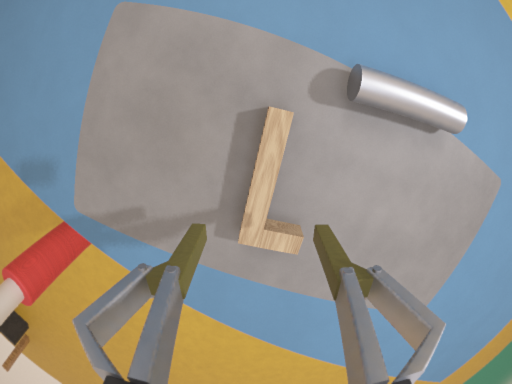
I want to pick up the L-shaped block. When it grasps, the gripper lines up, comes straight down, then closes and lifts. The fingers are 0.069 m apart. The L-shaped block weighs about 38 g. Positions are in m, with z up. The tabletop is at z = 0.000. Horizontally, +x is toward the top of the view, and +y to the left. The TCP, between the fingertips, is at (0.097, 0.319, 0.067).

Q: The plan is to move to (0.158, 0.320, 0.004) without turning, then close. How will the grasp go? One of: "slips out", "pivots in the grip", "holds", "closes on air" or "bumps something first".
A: holds

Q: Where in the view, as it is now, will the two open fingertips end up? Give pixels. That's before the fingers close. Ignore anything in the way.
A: (217, 126) and (302, 126)

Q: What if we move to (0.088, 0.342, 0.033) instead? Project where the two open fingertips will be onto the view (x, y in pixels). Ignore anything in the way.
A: (188, 220) and (274, 221)

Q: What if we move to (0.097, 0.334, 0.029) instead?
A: (198, 208) and (286, 209)

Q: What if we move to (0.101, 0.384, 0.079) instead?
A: (111, 230) and (209, 236)

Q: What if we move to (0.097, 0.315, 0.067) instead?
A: (212, 232) and (320, 232)
